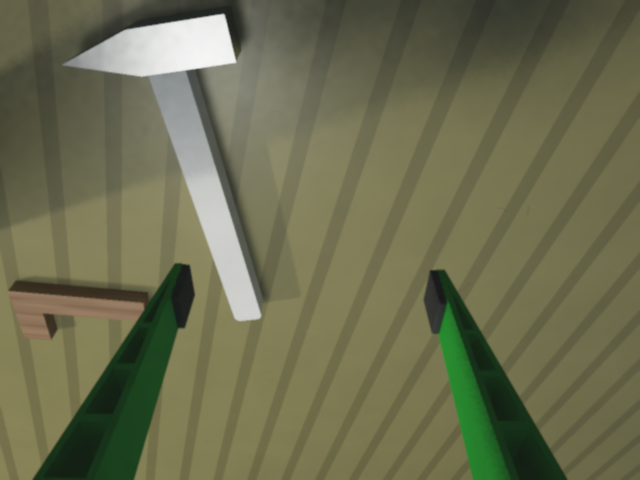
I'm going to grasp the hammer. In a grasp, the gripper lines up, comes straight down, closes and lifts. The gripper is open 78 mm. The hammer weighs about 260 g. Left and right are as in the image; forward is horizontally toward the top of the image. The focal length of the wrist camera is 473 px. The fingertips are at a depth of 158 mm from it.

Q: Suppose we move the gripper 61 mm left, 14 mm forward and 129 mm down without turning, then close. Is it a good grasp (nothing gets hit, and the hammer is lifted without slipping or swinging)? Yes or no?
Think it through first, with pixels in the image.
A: Open fingertips: (126, 100) and (272, 104)
Their height above the table: 6 mm
Way in: clear.
The fingers overlap it by 10 mm from their tips.
Width at the pads: 22 mm
Once gripped, the pads press on it head-on.
Weight: about 260 g
Center of mass: (174, 68), 19 mm horizontally from the middle of where it's gripped
The pads can hold that.
Answer: Yes

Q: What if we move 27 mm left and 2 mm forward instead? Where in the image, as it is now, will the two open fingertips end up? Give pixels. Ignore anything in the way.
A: (111, 275) and (347, 280)

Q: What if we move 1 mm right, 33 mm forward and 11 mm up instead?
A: (167, 213) and (451, 220)

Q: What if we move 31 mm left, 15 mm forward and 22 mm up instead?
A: (53, 290) and (335, 296)

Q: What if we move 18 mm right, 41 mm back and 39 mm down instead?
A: (266, 290) and (437, 294)
